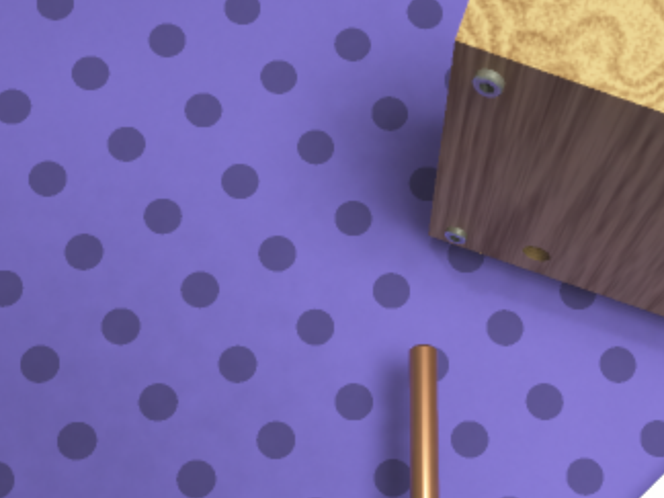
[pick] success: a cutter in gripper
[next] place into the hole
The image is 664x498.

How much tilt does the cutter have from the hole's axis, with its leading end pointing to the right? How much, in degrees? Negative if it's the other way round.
-19

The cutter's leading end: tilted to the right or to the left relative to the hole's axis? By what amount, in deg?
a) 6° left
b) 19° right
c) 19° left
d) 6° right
c

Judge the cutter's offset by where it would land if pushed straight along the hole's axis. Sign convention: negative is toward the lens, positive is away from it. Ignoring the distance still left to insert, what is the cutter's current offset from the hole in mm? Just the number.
-2.9

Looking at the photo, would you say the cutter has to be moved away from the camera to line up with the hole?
Yes

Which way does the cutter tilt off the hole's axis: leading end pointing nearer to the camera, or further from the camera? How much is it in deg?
further, 3°

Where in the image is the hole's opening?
(536, 253)

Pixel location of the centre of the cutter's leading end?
(423, 348)

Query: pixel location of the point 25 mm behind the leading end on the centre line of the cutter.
(424, 483)

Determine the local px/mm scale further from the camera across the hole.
2.3

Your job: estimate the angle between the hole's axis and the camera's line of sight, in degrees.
65°

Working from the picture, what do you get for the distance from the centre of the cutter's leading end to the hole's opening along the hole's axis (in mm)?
25.4 mm

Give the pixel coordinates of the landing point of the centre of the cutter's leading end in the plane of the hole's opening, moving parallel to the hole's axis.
(466, 222)
